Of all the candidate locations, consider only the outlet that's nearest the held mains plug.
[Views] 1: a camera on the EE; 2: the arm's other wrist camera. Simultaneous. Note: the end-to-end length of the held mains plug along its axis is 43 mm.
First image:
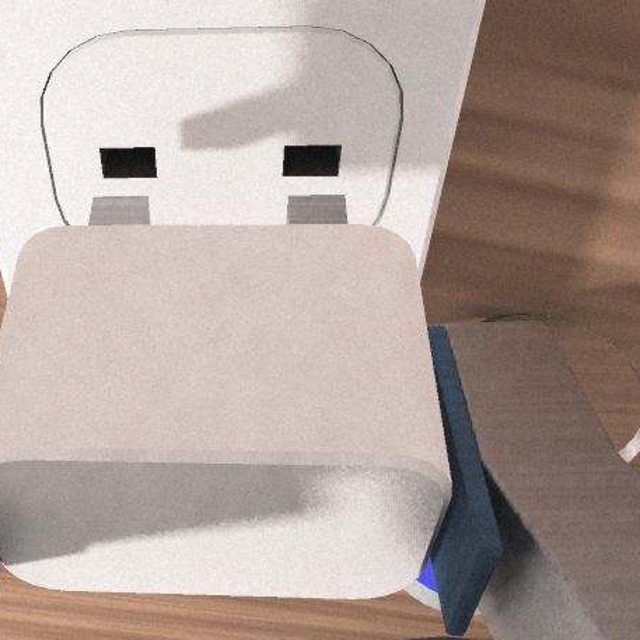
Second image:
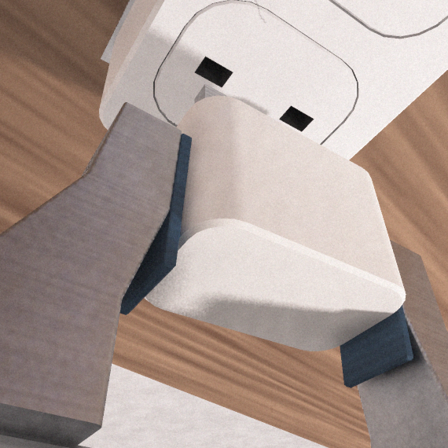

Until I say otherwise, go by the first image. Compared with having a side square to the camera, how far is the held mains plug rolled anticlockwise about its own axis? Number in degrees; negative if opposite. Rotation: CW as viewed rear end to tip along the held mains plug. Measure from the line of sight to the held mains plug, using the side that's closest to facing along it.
2.2
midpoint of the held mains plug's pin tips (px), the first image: (217, 206)
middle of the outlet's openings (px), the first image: (219, 162)
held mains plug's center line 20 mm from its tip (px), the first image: (213, 335)
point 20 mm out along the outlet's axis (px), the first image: (215, 276)
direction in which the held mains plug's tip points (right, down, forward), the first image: [0.06, -0.80, 0.60]
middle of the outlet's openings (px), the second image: (257, 96)
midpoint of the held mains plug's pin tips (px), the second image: (259, 121)
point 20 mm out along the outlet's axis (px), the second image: (263, 159)
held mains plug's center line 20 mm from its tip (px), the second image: (266, 190)
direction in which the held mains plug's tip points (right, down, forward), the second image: [-0.05, -0.77, 0.63]
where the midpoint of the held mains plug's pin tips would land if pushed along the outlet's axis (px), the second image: (256, 97)
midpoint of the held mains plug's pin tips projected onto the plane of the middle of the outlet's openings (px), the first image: (219, 161)
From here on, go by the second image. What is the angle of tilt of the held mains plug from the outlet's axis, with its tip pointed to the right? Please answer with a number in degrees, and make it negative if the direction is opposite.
-0.3
